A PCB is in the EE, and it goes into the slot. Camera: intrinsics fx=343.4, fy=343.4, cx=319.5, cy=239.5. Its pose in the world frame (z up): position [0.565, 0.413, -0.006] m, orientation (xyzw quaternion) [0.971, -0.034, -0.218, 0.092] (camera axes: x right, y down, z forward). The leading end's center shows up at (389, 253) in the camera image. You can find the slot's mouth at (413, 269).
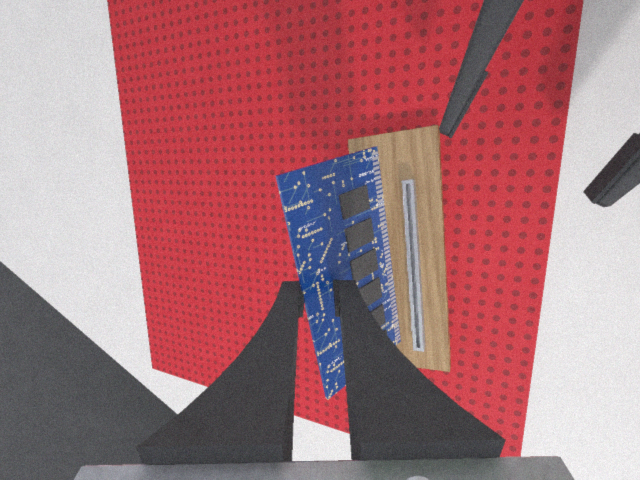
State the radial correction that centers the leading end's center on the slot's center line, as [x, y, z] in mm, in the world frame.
[2.3, -19.1, 0.0]
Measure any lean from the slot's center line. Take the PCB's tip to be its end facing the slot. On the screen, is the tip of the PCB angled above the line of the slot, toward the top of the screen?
Yes
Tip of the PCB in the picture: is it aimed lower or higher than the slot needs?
higher
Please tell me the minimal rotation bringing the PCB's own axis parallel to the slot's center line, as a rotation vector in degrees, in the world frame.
[-10, 28, 0]
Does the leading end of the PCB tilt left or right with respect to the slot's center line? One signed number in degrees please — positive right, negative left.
26.1
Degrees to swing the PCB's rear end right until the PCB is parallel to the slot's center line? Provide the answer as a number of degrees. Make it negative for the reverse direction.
26.1
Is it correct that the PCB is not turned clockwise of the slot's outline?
No
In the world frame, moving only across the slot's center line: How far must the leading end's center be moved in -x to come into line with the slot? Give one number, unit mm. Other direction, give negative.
-2.3
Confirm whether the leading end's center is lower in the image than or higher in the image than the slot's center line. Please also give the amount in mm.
18.7 mm higher
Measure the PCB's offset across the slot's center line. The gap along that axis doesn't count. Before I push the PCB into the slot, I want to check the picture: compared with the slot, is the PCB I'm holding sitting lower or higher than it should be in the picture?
higher
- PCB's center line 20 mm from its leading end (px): (358, 270)
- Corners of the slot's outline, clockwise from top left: (405, 187), (409, 187), (419, 344), (416, 344)
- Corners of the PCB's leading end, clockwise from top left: (375, 152), (378, 152), (400, 337), (398, 335)
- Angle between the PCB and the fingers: 50.6 degrees
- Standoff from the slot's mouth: 41.4 mm
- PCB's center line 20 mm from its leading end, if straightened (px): (377, 264)
